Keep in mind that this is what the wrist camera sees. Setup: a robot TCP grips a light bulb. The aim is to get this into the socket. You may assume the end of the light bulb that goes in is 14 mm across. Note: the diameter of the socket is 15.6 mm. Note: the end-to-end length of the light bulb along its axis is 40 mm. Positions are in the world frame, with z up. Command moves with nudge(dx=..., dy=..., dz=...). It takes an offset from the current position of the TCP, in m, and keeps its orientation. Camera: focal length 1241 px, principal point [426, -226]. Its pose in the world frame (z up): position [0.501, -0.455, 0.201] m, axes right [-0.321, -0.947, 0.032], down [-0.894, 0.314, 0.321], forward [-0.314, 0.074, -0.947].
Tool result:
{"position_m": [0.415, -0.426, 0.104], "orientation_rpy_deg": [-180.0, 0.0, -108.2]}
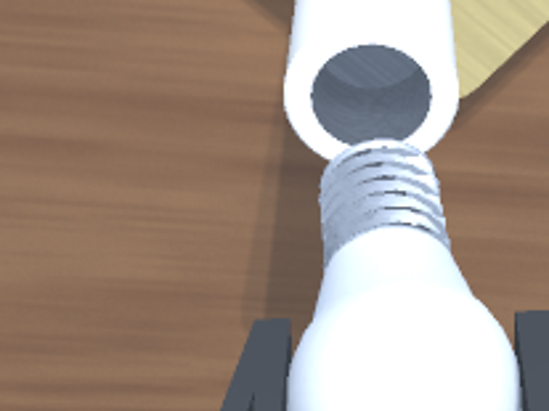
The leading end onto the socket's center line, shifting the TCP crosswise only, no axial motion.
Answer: nudge(dx=0.001, dy=0.001, dz=0.000)
